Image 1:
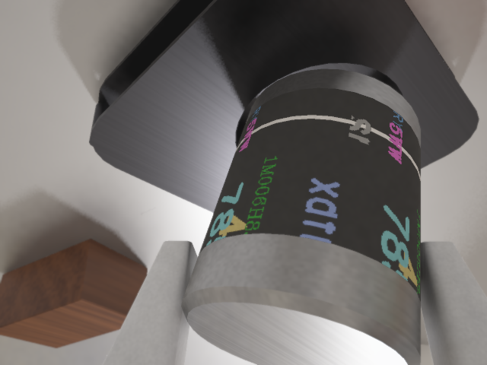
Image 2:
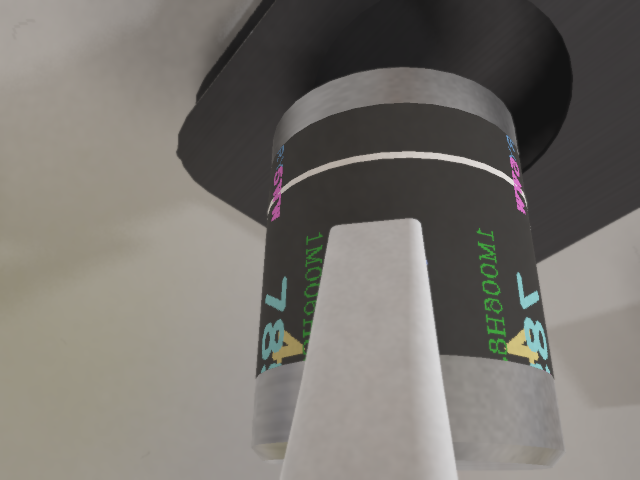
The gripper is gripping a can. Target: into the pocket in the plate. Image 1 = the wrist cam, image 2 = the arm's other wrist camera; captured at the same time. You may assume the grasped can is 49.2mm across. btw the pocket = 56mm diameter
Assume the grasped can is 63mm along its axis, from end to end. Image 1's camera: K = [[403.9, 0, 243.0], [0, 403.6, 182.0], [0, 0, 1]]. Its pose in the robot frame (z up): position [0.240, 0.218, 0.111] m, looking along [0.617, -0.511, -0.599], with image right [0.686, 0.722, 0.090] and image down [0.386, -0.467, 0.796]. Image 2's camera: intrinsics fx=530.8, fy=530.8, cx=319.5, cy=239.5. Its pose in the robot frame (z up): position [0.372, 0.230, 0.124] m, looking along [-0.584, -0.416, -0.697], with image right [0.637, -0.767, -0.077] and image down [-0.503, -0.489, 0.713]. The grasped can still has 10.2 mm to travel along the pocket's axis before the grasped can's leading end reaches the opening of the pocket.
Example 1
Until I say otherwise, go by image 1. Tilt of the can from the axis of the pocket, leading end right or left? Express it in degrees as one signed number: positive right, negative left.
19
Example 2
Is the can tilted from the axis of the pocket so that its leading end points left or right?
Right
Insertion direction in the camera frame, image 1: [-0.09, -0.80, 0.60]
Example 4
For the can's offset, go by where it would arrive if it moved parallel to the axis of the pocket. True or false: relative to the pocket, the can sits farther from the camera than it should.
False
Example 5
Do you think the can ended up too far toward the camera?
Yes
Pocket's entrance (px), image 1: (319, 133)
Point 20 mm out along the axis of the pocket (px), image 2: (445, 168)
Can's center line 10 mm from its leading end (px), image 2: (391, 184)
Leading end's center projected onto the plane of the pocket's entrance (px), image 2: (389, 116)
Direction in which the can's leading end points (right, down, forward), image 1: [0.25, -0.78, 0.57]
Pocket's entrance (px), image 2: (437, 112)
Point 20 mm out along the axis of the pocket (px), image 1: (332, 181)
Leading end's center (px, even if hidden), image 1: (330, 134)
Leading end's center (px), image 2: (390, 143)
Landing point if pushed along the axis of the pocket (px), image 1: (323, 110)
